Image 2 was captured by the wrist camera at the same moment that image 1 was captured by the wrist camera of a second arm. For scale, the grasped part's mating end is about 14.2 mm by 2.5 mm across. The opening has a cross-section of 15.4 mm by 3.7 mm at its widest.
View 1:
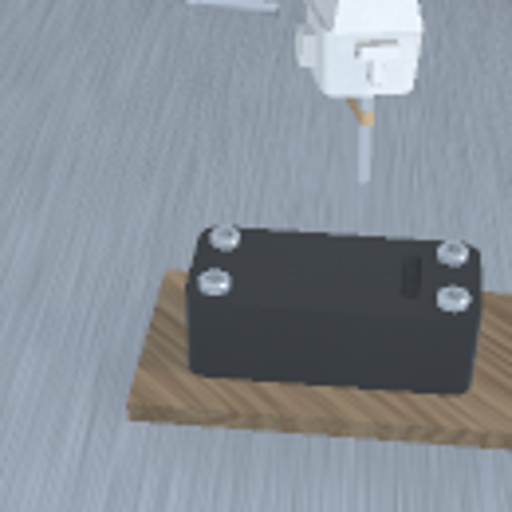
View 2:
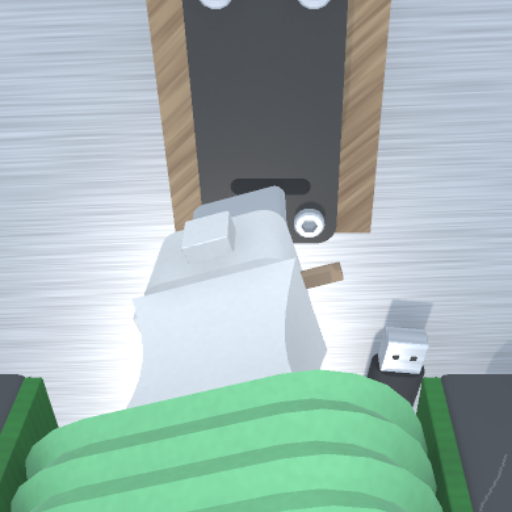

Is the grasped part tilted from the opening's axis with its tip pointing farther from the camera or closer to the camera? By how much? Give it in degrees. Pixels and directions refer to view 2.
0.4° farther
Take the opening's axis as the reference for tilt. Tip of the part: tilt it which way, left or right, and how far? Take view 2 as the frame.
2.2° to the right
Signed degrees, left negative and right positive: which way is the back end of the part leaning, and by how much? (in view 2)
+2.2°
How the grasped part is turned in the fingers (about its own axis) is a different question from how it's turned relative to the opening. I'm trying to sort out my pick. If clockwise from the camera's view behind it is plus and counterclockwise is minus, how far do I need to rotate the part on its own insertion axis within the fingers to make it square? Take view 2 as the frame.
15.8°
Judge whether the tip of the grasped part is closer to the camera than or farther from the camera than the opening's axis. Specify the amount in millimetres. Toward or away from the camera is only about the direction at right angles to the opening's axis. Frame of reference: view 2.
11.5 mm closer
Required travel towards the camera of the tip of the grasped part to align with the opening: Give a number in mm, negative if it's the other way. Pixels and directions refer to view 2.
-11.5
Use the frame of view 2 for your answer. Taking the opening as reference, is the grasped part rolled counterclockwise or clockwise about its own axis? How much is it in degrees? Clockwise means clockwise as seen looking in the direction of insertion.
15.8° counterclockwise
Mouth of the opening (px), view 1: [411, 275]
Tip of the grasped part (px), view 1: [354, 164]
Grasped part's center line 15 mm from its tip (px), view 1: [359, 83]
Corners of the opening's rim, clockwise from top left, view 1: [402, 253], [421, 254], [420, 298], [400, 297]
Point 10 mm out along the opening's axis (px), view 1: [415, 230]
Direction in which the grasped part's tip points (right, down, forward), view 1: [-0.02, 0.78, 0.63]
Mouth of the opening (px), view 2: [270, 186]
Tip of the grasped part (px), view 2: [238, 202]
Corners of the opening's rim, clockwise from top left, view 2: [230, 178], [310, 178], [310, 194], [231, 194]
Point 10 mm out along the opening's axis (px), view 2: [269, 215]
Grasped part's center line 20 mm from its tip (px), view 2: [235, 286]
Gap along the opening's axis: 24.8 mm
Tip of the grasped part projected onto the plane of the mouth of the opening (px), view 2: [247, 129]
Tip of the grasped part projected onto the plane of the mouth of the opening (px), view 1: [346, 282]
